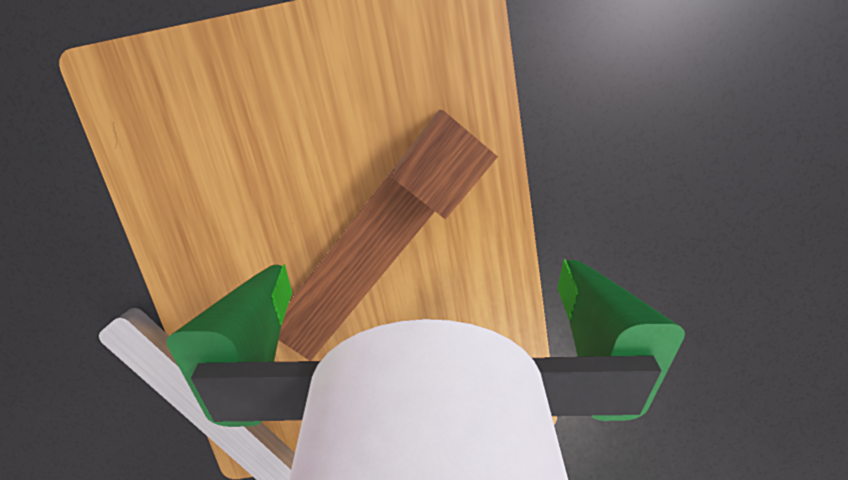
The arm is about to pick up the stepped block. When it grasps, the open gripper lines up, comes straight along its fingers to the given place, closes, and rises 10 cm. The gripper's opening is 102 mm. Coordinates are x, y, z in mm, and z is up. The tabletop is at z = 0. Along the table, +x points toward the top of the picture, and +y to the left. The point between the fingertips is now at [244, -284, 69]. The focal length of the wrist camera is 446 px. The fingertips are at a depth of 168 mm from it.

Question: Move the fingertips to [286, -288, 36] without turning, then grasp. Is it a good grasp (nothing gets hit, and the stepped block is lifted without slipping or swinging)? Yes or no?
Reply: Yes
